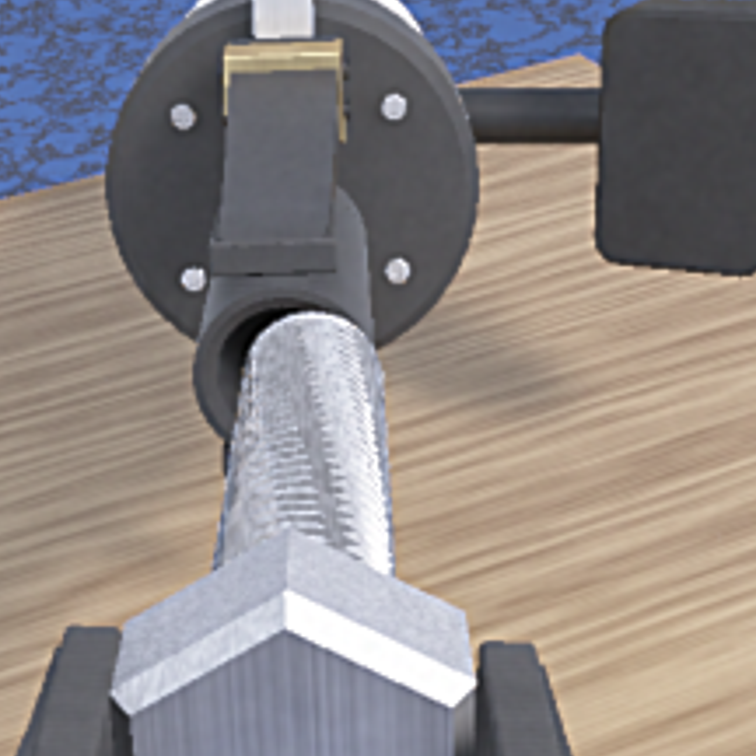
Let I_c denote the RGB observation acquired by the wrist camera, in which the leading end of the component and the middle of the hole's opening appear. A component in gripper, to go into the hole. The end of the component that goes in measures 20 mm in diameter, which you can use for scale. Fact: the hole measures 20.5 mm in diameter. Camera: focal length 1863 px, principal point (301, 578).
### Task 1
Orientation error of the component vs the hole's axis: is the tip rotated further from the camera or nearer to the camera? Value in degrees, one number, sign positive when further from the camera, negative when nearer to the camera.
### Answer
0.0
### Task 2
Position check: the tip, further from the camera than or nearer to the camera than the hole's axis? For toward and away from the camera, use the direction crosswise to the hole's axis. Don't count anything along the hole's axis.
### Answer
nearer
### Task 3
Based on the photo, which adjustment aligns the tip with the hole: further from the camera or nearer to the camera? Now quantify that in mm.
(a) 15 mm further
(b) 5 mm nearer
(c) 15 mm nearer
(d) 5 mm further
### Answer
d
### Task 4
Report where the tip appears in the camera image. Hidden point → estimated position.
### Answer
(312, 377)
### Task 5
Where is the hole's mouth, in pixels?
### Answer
(284, 377)
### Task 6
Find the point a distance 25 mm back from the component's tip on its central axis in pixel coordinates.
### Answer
(310, 439)
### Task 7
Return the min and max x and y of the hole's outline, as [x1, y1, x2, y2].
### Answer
[215, 311, 352, 441]
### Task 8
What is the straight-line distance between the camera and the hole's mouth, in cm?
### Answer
28.0 cm
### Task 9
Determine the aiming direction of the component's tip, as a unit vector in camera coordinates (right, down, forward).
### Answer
[0.02, -0.42, 0.91]
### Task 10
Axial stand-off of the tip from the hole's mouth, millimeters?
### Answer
16 mm
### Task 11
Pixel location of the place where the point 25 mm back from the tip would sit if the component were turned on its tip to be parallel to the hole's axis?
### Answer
(311, 439)
